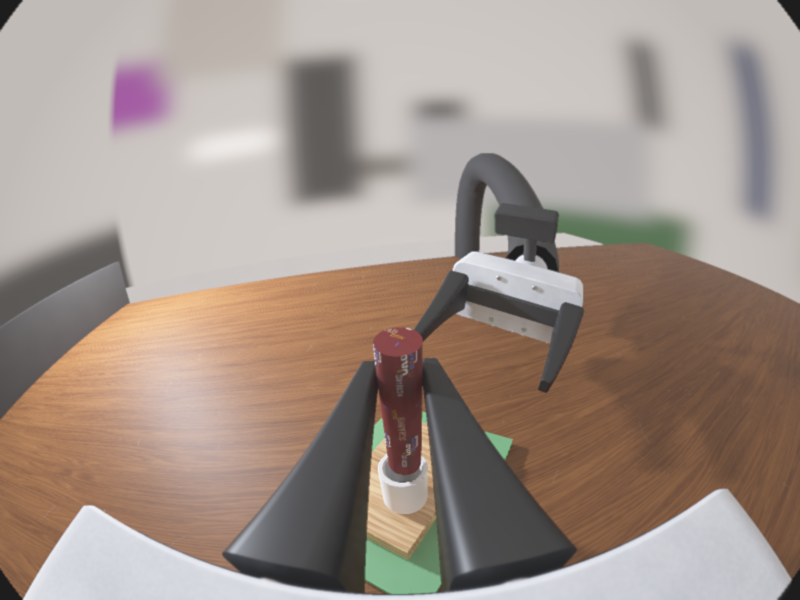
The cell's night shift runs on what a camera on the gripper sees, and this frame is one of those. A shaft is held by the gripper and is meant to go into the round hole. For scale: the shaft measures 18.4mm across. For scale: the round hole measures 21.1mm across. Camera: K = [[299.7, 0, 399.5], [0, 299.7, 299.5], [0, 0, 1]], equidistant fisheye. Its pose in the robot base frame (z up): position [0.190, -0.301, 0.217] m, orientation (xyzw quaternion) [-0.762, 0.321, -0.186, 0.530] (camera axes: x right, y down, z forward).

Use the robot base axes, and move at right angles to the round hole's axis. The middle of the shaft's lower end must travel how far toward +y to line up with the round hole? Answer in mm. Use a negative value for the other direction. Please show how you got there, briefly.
Move to the right ≈ -1.4 mm, along [0.76, -0.65, 0.00]
Move away from the viewer ≈ -0.2 mm, along [0.65, 0.76, 0.00]
y: -1.4 × -0.65 + -0.2 × 0.76 = 0.8 mm
=> 0.8
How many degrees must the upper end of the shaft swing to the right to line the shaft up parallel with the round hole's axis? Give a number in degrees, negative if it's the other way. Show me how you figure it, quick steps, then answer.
Tip at (404, 461)
50 mm back along its center line: (401, 402)
If it were straight, that would be at (399, 394)
The difference has a component of 0.9 px to the right
At about 2.25 px/mm, that's 0.9 / 2.25 = 0.4 mm
Its upper end leans asin(0.4 / 50) = 0° that way
=> 0
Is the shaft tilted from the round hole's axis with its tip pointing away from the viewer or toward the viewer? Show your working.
Tip at (404, 461)
50 mm back along its center line: (401, 402)
If it were straight, that would be at (399, 394)
The difference has a component of 7.7 px toward the viewer
At about 1.43 px/mm, that's 7.7 / 1.43 = 5.4 mm
Its upper end leans asin(5.4 / 50) = 6° that way, so its tip points away from the viewer
=> away
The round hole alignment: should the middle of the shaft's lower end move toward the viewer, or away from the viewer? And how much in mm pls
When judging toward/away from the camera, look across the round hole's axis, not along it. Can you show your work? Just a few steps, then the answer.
Tip at (404, 461), round hole at (402, 467)
Gap along the axis ≈ 5.0 mm
Pushed straight in, it lands at (405, 466)
Its miss has a component of 0.3 px away from the viewer
Scale that way ≈ 1.35 px/mm
Offset = 0.3 / 1.35 = 0.2 mm
=> 0.2 mm toward
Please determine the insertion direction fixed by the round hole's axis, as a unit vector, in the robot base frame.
[0.00, 0.00, -1.00]
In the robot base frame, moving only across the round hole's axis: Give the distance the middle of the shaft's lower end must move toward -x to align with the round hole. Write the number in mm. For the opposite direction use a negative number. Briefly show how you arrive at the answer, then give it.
Move to the right ≈ -1.4 mm, along [0.76, -0.65, 0.00]
Move away from the viewer ≈ -0.2 mm, along [0.65, 0.76, 0.00]
x: -1.4 × 0.76 + -0.2 × 0.65 = -1.2 mm
=> 1.2
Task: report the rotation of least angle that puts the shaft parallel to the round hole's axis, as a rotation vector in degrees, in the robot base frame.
[-5, 4, 0]
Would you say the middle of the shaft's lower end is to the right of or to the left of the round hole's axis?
right
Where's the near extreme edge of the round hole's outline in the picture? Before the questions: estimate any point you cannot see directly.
(403, 481)
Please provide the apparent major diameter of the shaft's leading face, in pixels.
33
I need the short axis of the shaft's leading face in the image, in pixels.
27
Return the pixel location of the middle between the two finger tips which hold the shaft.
(399, 369)
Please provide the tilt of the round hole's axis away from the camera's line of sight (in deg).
36
